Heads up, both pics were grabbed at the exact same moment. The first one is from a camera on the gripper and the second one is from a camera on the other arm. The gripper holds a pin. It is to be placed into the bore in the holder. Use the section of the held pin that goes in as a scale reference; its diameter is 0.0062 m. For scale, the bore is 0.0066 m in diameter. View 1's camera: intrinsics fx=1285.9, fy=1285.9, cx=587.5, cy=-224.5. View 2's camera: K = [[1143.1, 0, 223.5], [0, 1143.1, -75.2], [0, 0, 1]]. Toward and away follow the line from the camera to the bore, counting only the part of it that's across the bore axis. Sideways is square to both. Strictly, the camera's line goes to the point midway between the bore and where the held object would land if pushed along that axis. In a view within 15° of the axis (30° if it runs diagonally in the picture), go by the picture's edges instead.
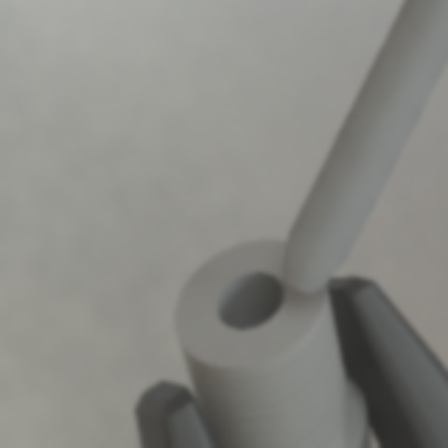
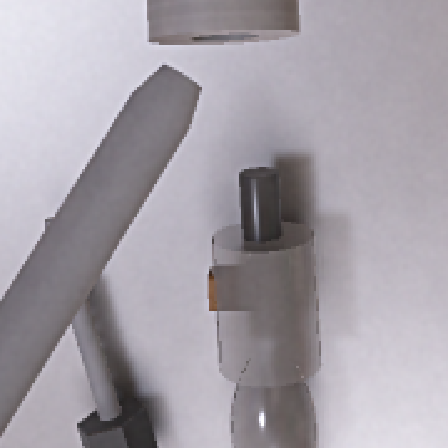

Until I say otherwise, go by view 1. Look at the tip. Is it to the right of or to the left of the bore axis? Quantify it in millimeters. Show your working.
Tip at (302, 277), bore at (250, 300)
Gap along the axis ≈ 3.7 mm
Pushed straight in, it lands at (307, 302)
Its miss has a component of 55.4 px right
Scale that way ≈ 10.82 px/mm
Offset = 55.4 / 10.82 = 5.1 mm
Answer: Right, 5.1 mm
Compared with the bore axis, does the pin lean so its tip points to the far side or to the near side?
Near side
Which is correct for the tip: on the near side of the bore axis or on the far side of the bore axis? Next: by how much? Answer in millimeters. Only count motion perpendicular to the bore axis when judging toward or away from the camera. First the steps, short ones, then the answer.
View 1: tip at (302, 277), bore at (250, 300)
View 2: tip at (182, 76), bore at (224, 37)
Let g be the gap along the axis, d the offset away from view 1's camera, and s the offset to the right in view 1
s ≈ 5.1 mm
In view 1 it looks 0.4 mm out along the axis: 0.64 g + 0.77 d - 0.02 s = 0.4
In view 2 it looks 3.3 mm out along the axis: 1.0 g + 0.09 d - 0.03 s = 3.3
Solving: g = 3.7 mm, d = -2.4 mm
Answer: Near side, 2.4 mm
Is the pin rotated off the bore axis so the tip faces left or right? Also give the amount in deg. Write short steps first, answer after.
Tip at (302, 277)
30 mm back along its center line: (436, 11)
If it were straight, that would be at (252, 42)
The difference has a component of 192.8 px right
At about 11.55 px/mm, that's 192.8 / 11.55 = 16.7 mm
Its tail end leans asin(16.7 / 30) = 34° that way, so its tip points left
Answer: Left, 34°
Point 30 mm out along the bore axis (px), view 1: (194, 73)
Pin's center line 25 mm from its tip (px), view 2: (29, 322)
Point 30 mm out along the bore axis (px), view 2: (241, 368)
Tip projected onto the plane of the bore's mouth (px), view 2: (180, 35)
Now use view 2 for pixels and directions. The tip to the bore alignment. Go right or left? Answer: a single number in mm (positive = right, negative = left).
4.1
